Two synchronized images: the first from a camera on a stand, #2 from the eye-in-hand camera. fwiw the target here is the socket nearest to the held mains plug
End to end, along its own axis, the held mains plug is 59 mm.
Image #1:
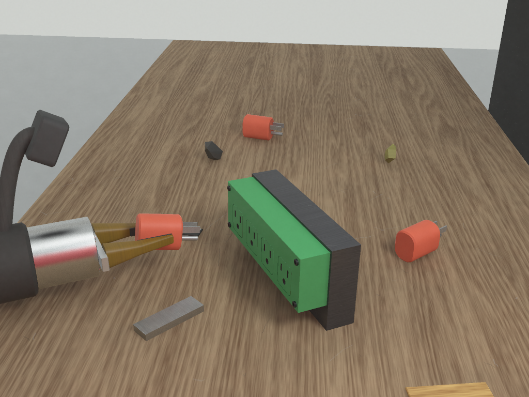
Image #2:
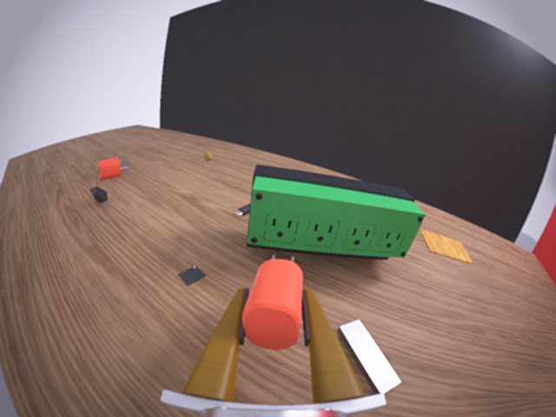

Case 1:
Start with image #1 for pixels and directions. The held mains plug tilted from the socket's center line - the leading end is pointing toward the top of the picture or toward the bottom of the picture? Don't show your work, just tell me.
Down
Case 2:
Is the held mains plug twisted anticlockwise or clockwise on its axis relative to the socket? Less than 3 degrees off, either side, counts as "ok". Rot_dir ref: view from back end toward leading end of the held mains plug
Anticlockwise
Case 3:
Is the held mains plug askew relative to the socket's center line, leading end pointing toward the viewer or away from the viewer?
Toward
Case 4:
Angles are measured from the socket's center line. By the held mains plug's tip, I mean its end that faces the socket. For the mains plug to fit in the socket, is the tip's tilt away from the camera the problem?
No
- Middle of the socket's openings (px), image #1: (237, 221)
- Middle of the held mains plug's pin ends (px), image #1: (198, 232)
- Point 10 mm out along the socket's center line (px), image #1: (228, 222)
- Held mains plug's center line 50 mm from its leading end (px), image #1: (146, 231)
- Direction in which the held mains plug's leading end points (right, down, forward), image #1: [0.95, 0.03, 0.32]
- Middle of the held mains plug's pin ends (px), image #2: (283, 265)
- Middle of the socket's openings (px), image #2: (280, 228)
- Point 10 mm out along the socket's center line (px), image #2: (281, 235)
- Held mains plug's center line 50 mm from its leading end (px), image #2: (272, 318)
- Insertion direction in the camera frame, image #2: [0.00, -0.47, 0.88]
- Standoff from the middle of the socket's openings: 42.0 mm
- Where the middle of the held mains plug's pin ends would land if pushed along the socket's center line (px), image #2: (282, 231)
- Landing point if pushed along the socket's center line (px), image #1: (238, 224)
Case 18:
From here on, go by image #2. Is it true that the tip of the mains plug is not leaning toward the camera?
Yes
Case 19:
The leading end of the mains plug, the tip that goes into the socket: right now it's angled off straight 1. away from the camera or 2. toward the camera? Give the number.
1
